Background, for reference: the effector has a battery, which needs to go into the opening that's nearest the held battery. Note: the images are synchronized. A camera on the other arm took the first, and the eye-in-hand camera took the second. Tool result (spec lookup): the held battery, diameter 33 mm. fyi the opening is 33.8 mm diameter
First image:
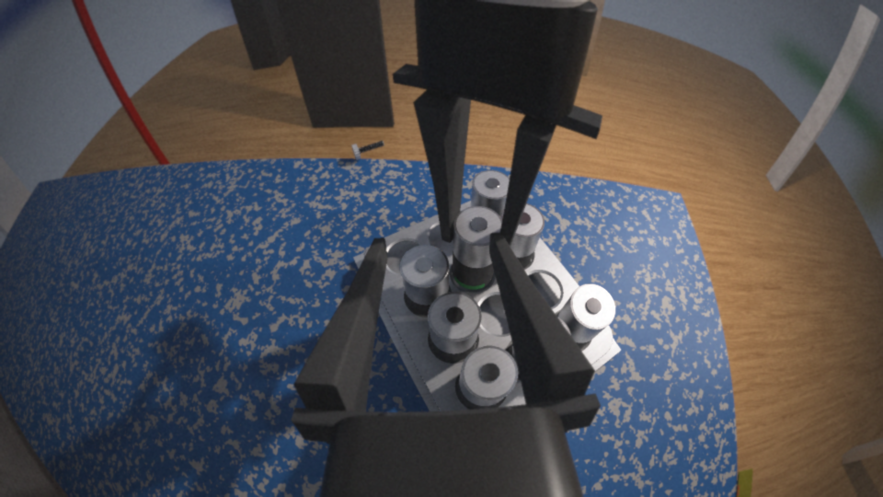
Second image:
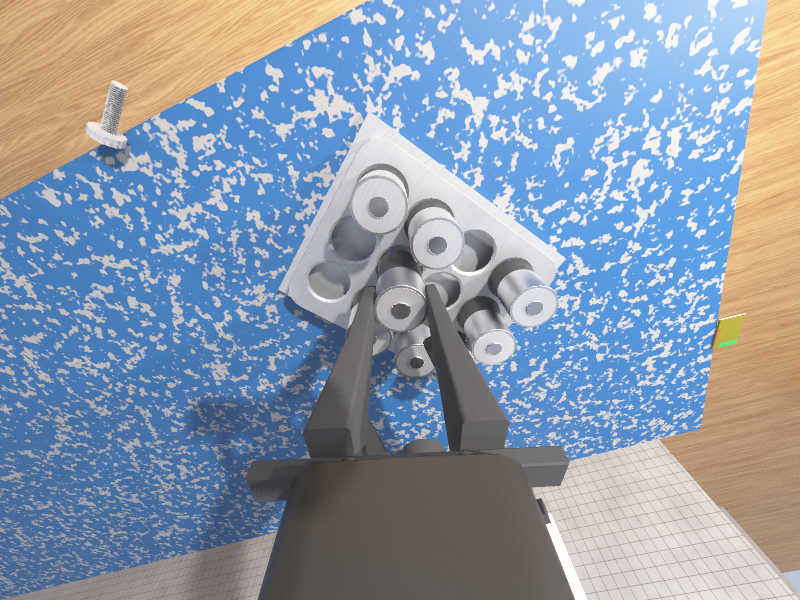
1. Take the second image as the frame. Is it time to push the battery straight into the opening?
Yes. It's lined up and straight, so guide it straight in.
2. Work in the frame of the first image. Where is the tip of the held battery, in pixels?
(472, 271)
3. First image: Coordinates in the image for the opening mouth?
(472, 273)
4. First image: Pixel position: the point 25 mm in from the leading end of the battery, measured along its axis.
(475, 254)
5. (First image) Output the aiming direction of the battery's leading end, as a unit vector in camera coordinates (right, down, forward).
[0.01, 0.55, 0.83]
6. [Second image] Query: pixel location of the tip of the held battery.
(399, 269)
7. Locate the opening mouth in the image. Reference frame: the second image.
(399, 268)
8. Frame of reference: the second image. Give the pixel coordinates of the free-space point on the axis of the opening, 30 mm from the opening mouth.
(399, 284)
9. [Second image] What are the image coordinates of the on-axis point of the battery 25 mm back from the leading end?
(399, 283)
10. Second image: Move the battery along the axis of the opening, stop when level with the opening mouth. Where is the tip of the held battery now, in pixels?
(399, 268)
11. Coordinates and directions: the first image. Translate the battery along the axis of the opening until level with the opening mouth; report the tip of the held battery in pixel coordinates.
(472, 273)
